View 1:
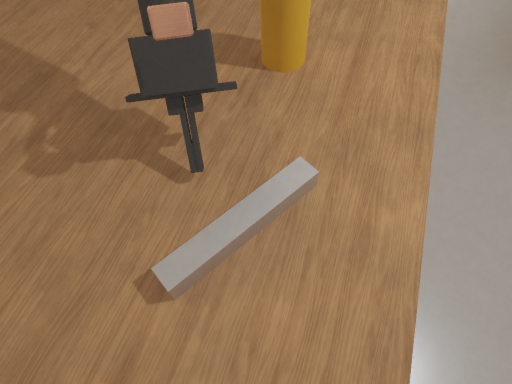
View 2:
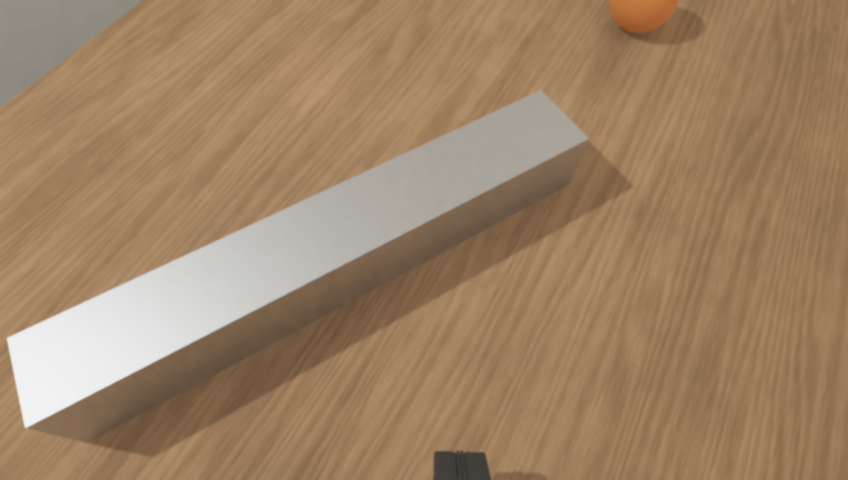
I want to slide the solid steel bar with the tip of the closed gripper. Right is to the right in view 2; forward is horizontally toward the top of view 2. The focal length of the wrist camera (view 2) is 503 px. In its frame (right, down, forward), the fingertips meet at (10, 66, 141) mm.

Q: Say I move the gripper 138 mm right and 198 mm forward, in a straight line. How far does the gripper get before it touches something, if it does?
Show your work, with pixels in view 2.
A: Path of the gripper's tip: (458, 476) to (734, 18)
Height above the table: 18 mm to 18 mm
Nothing is in the way.
Answer: All the way

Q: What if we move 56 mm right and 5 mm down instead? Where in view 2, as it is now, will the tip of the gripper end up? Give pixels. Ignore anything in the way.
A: (653, 477)

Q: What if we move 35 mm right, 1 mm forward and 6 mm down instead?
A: (578, 473)

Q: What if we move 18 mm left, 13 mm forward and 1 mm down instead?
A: (395, 427)
